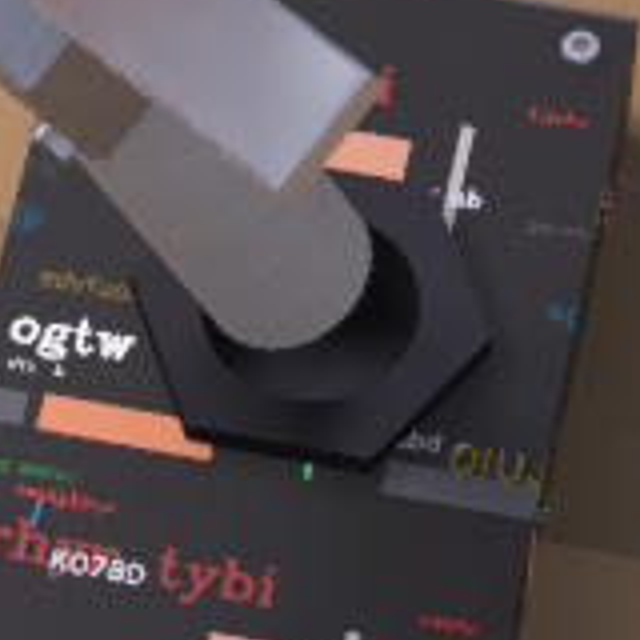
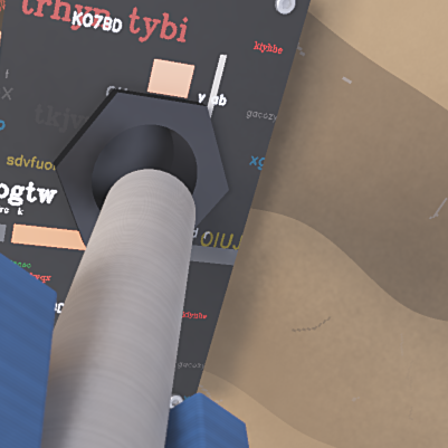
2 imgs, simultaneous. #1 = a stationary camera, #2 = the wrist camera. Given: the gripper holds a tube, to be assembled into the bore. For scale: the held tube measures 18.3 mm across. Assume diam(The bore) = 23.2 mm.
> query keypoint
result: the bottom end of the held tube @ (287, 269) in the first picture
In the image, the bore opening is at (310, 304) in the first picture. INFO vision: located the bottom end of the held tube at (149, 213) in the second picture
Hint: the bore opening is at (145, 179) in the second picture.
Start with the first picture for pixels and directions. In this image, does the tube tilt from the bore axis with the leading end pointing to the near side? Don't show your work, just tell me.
no

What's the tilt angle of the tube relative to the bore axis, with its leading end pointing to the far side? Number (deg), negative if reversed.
1.9

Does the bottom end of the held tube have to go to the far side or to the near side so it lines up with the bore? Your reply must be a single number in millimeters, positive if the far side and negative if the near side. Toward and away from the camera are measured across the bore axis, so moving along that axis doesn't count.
2.9

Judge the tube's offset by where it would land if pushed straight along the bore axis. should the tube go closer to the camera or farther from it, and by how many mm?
farther from the camera, 2.9 mm

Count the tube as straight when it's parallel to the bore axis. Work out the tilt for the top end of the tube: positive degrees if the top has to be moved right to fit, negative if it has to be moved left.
+21.4°

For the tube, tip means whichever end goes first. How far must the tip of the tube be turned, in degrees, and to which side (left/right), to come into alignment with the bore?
21.4 degrees, left
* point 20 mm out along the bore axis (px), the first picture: (312, 207)
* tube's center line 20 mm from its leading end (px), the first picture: (215, 181)
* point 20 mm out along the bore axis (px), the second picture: (173, 211)
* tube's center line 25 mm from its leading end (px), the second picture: (135, 267)
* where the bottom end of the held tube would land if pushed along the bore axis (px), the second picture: (133, 193)
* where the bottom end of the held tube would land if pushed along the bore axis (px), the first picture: (286, 328)
